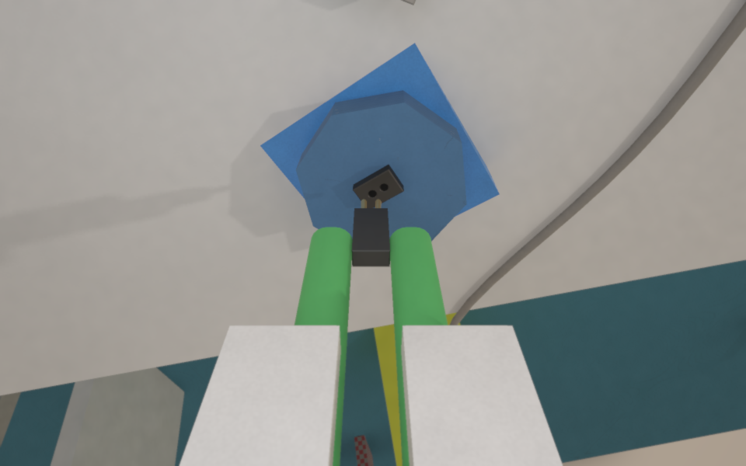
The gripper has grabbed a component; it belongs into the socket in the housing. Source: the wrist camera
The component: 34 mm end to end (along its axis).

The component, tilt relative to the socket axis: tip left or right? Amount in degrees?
Left, 1.5 degrees
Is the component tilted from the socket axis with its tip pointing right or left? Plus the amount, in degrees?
Left, 1.5 degrees
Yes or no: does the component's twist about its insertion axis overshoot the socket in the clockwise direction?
Yes
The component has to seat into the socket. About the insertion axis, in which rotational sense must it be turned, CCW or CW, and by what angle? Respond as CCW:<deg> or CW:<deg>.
CCW:33.1
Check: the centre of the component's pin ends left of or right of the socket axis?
Left
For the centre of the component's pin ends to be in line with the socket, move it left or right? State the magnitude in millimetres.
Right, 2 mm
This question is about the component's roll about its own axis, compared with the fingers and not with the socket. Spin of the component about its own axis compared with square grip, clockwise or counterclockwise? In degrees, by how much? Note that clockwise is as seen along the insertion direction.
0.0 degrees
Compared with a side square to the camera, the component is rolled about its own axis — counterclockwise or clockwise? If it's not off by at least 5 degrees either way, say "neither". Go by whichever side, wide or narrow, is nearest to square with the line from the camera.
neither
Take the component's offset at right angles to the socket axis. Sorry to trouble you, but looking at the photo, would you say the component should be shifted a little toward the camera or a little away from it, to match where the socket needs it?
toward
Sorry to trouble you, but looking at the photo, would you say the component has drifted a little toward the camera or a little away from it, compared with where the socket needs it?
away
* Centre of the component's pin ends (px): [371, 201]
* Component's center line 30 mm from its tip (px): [371, 251]
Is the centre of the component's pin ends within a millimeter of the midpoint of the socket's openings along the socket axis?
No
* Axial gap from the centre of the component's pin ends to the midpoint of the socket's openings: 7 mm
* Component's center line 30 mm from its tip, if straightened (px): [368, 251]
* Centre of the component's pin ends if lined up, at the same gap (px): [378, 200]
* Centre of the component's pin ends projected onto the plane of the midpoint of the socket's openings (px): [371, 192]
